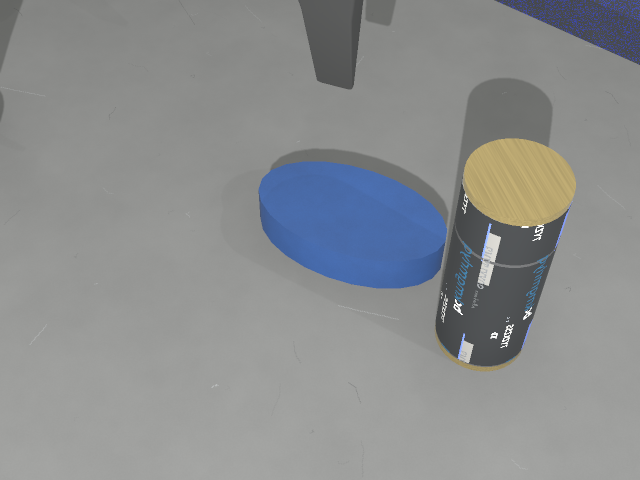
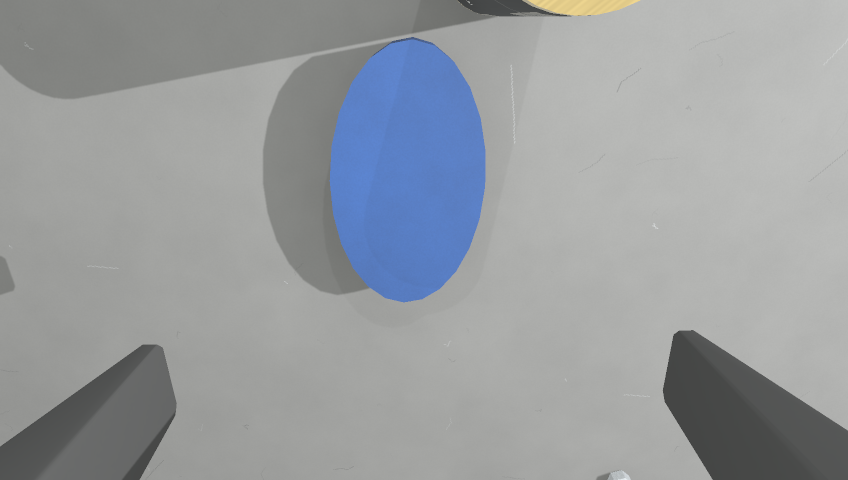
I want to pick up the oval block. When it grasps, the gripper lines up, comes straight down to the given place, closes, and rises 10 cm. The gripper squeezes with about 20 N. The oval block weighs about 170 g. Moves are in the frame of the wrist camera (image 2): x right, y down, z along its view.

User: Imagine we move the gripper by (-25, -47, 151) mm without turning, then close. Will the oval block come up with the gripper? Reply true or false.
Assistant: false

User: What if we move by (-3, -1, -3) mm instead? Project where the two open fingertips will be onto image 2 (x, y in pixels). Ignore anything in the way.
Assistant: (147, 377) and (660, 363)

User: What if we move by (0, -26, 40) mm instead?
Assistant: (240, 243) and (600, 235)
